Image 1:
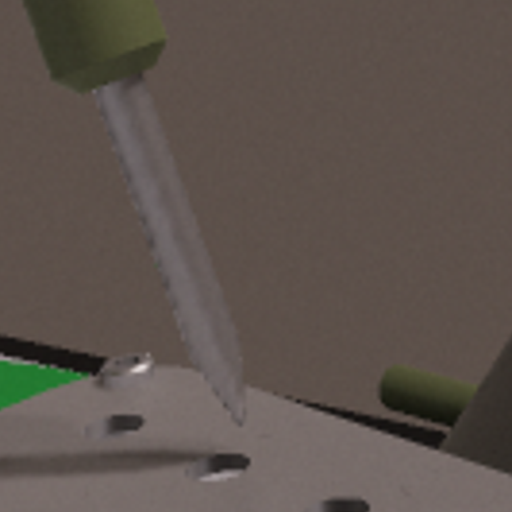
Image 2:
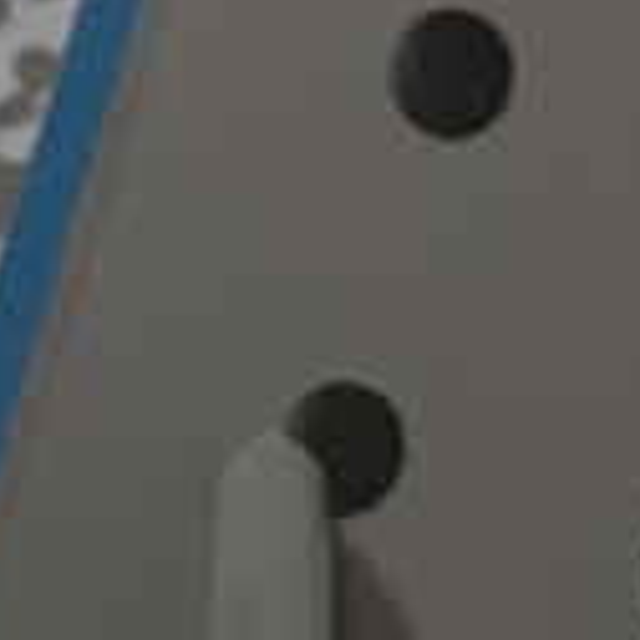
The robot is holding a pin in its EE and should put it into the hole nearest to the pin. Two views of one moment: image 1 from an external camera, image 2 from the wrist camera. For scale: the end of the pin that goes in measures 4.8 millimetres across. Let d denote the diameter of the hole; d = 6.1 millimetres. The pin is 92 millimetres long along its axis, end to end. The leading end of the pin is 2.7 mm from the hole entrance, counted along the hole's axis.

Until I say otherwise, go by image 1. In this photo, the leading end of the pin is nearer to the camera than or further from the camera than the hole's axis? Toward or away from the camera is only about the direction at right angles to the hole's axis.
further
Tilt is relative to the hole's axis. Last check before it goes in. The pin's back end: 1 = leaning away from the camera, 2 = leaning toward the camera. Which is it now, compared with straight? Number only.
1
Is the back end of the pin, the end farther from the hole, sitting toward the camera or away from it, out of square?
Away from it
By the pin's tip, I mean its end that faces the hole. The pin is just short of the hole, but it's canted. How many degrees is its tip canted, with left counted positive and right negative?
-9°
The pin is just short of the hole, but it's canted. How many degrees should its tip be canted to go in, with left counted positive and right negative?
+9°
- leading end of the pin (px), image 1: (242, 425)
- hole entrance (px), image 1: (217, 467)
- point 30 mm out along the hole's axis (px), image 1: (157, 154)
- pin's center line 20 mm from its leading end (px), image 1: (167, 220)
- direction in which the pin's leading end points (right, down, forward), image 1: [0.35, 0.94, 0.06]
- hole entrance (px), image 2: (343, 451)
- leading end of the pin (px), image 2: (273, 434)
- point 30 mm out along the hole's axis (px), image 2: (417, 512)
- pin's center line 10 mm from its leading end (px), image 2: (272, 520)
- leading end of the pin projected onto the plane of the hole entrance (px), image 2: (268, 429)
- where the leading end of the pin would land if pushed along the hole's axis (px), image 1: (247, 453)
